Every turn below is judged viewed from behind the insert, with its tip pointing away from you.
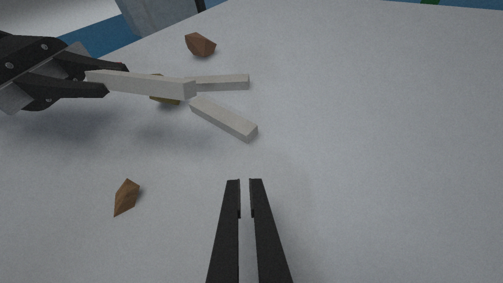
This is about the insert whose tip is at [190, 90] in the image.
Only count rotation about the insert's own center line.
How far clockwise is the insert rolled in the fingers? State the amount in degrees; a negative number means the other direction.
-25
